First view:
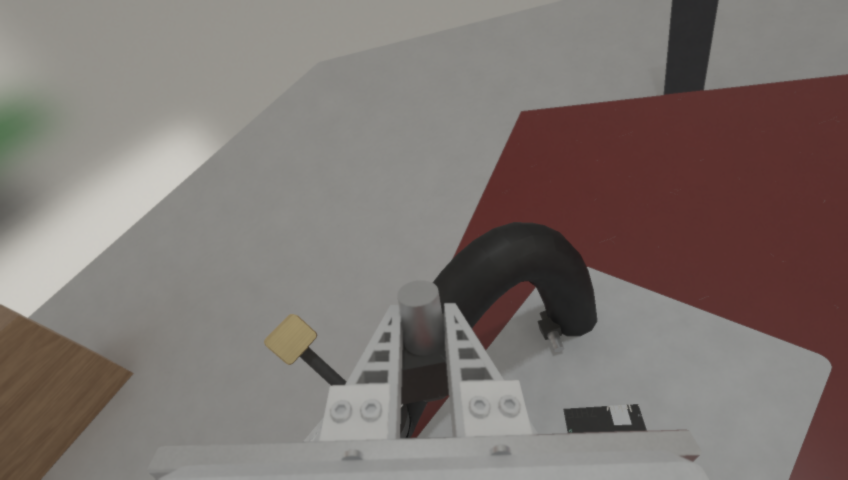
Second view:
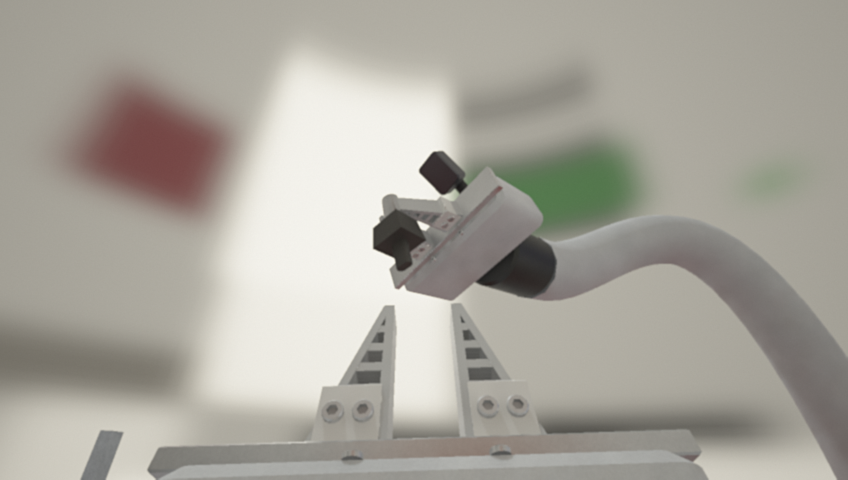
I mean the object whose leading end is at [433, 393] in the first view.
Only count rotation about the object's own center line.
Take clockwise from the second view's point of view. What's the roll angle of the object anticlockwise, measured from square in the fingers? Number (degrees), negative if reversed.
-7
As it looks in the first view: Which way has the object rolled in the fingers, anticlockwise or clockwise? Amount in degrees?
Anticlockwise, 7°
